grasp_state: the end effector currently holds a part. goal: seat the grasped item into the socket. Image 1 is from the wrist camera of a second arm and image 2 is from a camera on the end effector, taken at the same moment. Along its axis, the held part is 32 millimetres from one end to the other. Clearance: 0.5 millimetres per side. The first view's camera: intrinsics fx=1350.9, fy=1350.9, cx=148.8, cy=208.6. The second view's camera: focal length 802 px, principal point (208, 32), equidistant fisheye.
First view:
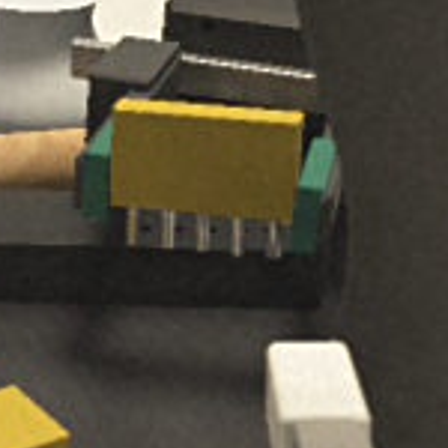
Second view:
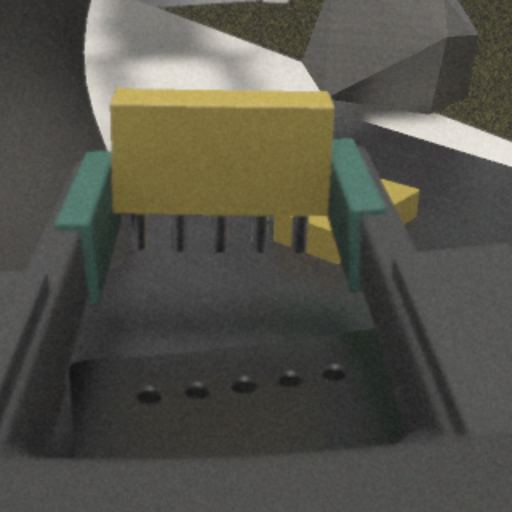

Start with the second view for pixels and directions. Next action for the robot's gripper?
Tilt the part's back end 3.4° to the far side, pivoting on its bottom. Roll it 11.8° counterclockwise, as seen from its back end. Move the part 5 mm right and 34 mm to the near side. Then push it straight in.
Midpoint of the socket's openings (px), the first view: (208, 229)
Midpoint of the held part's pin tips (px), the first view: (202, 249)
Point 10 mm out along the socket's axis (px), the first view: (209, 192)
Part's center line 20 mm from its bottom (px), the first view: (205, 164)
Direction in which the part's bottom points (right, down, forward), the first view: [-0.02, 0.95, 0.32]
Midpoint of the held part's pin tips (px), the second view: (219, 248)
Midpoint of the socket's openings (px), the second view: (244, 385)
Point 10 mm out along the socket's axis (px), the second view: (245, 336)
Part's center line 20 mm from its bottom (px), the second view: (221, 158)
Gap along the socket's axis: 10 mm
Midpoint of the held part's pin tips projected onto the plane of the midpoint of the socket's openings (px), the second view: (218, 290)
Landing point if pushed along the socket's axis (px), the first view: (200, 287)
